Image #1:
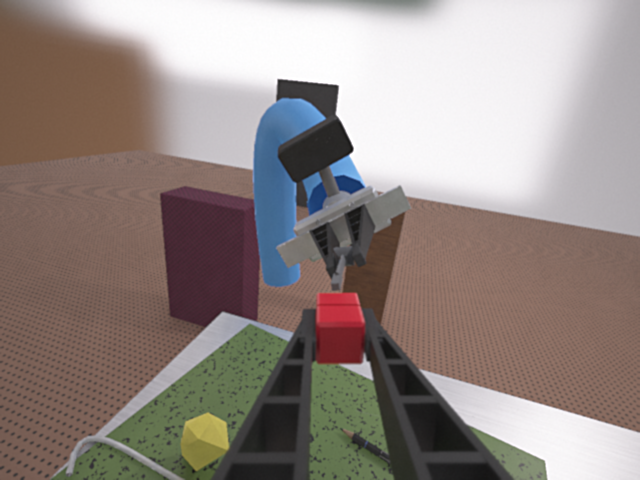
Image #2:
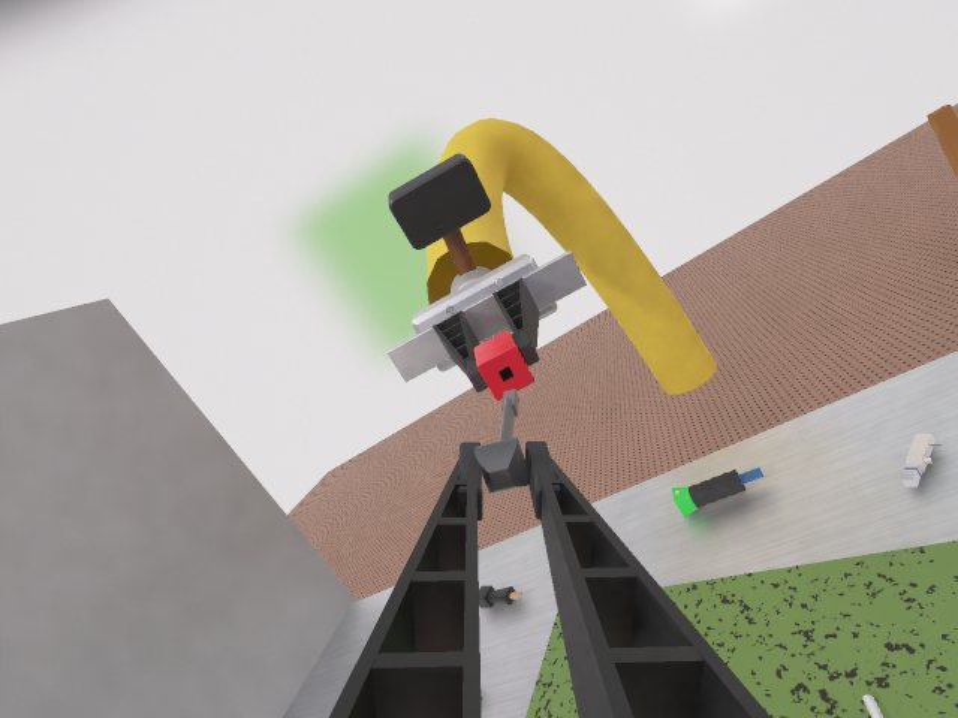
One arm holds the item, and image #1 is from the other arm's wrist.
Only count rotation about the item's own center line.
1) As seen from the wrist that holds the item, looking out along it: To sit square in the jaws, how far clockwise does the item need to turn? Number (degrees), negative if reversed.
18
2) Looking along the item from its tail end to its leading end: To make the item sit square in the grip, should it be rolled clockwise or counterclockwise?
Clockwise
